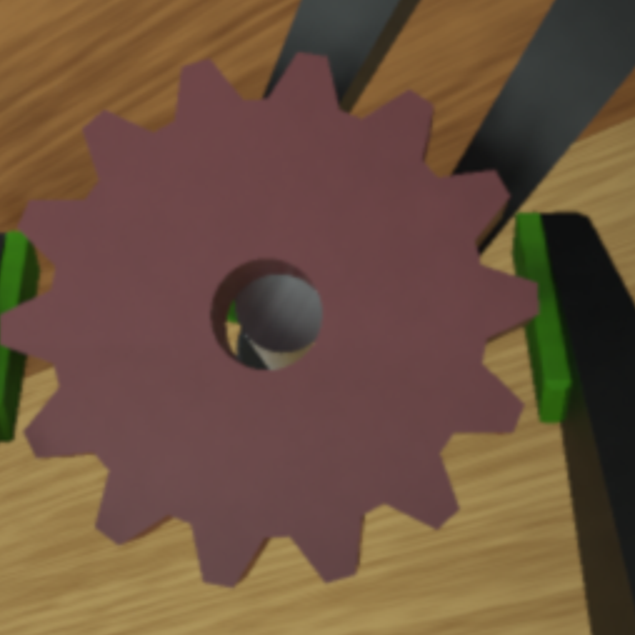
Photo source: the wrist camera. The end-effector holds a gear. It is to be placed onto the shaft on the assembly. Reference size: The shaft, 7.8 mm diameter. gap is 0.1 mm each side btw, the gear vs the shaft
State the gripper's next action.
Swing the gear's tail end 3° to the right, pivoting on its leading end. Move the gear 2 mm toward the top of the picture. Then guide it straight on.
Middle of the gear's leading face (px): (277, 325)
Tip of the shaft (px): (283, 304)
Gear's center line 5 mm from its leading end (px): (271, 319)
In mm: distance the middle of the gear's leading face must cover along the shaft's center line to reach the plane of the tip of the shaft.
Can't tell exactly from nearly end-on: probably 0 to 9 mm. A look from the side would settle it.
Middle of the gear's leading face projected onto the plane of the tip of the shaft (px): (279, 329)
